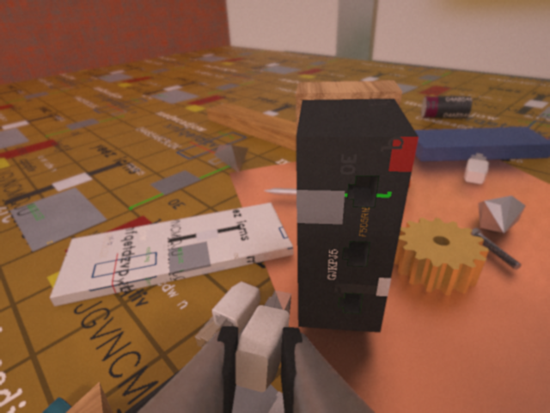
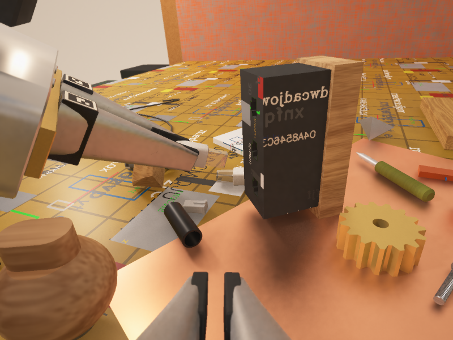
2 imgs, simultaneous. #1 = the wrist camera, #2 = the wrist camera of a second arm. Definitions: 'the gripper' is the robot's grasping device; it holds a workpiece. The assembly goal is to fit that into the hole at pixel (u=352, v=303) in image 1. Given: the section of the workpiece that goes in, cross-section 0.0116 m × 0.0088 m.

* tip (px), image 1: (282, 304)
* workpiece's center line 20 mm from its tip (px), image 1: (268, 334)
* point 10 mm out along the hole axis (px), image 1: (354, 322)
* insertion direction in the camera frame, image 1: [0.12, -0.55, 0.83]
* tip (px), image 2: (225, 160)
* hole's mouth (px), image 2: (255, 187)
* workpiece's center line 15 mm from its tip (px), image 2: (206, 156)
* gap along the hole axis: 12.5 mm
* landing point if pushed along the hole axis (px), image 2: (241, 157)
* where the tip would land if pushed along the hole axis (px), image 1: (285, 281)
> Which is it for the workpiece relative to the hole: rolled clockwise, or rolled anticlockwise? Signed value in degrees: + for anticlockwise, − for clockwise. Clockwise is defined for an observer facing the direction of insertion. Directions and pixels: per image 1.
-3
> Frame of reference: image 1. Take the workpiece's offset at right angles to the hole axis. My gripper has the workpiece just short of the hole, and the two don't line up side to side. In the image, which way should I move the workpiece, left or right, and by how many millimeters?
Right, 28.8 mm
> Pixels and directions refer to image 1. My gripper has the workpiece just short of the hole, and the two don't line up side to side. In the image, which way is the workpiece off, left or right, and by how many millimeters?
Left, 28.8 mm
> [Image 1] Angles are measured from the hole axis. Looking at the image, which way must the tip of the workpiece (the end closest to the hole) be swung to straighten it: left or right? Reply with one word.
left
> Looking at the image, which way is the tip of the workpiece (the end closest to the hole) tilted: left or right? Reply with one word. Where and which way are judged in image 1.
right
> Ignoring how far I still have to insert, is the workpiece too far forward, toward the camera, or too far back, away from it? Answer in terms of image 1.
It's too far forward.
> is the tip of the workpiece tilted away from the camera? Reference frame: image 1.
yes
